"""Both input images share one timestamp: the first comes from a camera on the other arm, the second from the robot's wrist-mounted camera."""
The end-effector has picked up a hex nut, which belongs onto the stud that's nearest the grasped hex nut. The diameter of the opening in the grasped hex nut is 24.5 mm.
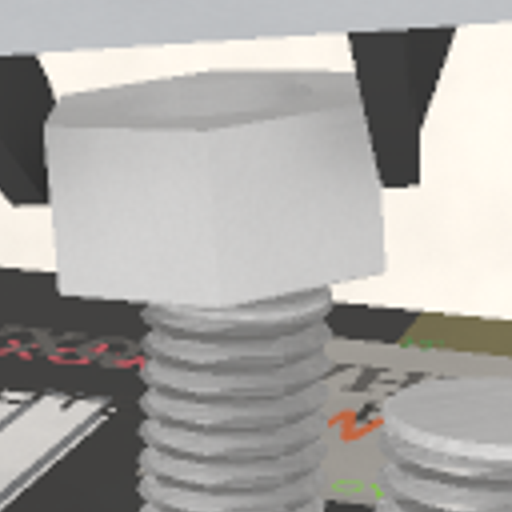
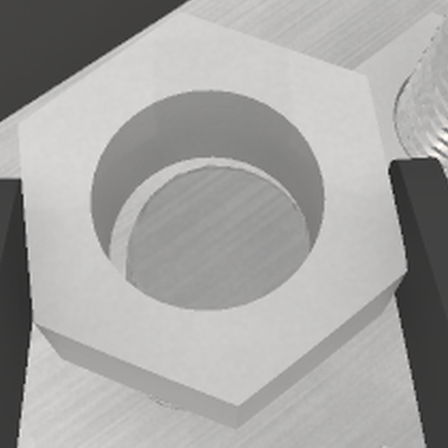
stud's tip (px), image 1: (237, 283)
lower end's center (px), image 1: (223, 262)
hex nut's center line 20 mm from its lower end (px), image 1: (211, 101)
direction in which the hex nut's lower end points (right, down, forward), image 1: [0.09, 0.96, 0.26]
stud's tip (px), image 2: (222, 250)
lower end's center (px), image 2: (210, 250)
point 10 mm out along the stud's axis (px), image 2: (230, 227)
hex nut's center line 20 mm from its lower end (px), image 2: (207, 197)
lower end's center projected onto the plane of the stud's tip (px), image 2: (208, 256)
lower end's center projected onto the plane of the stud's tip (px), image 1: (222, 283)
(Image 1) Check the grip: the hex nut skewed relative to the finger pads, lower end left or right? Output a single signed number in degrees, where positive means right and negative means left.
0
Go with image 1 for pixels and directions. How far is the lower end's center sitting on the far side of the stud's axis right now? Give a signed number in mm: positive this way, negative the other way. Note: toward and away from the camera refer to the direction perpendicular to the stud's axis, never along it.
-0.5
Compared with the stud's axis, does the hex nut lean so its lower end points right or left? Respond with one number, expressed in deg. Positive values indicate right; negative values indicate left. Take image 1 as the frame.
6
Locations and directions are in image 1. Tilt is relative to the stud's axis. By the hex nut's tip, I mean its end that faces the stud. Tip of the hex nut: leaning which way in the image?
Right
